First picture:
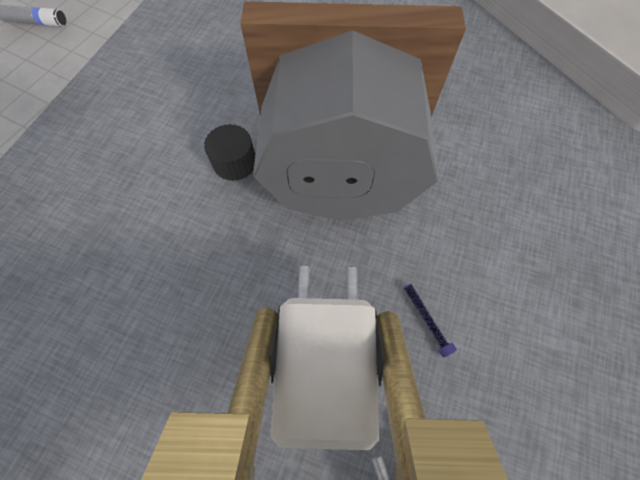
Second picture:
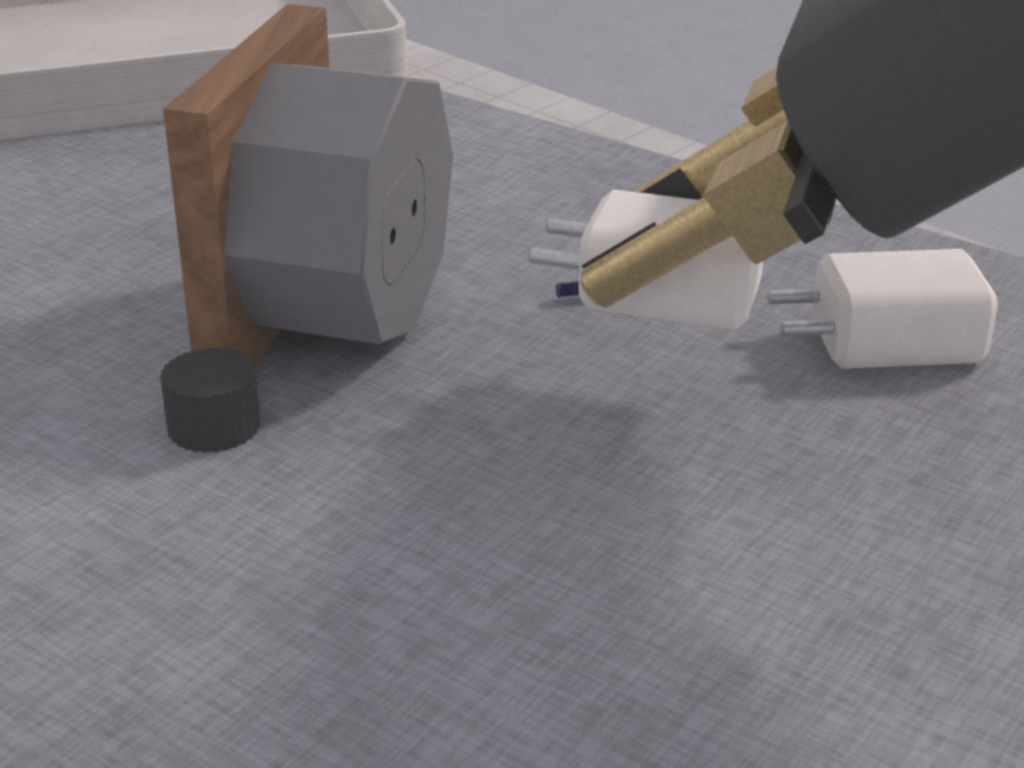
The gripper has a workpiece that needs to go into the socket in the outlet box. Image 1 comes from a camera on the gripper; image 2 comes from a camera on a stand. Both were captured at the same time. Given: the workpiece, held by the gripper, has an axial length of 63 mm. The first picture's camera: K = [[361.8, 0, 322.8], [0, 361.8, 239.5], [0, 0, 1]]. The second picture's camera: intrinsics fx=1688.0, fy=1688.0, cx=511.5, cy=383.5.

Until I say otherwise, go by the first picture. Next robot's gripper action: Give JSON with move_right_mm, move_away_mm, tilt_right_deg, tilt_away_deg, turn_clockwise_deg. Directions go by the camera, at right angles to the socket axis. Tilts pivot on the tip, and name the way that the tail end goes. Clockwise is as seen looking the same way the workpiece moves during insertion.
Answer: {"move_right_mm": 0.0, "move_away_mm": -0.1, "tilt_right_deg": 0, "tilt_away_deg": 0, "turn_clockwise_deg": 0}
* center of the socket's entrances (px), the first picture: (330, 180)
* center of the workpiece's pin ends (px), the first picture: (328, 266)
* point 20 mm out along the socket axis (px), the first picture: (329, 220)
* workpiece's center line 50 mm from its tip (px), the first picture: (325, 403)
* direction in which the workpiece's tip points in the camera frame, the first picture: [0.02, -0.92, 0.40]
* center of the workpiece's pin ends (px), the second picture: (538, 240)
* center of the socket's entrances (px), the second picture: (403, 221)
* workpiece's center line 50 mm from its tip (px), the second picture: (711, 263)
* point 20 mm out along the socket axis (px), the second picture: (469, 230)
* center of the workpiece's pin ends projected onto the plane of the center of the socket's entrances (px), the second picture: (403, 222)
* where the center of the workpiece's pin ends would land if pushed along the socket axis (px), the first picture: (330, 180)
